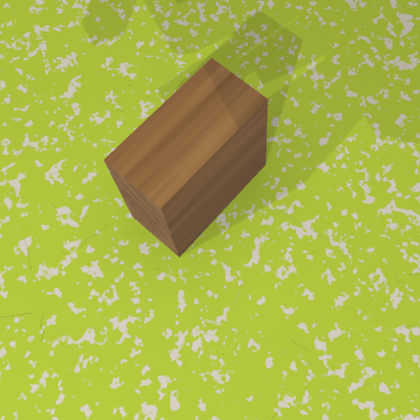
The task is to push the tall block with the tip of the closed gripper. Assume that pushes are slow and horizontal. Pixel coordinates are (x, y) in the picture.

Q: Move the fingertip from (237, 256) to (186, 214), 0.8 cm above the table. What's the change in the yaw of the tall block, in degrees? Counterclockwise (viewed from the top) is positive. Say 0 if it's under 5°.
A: -32
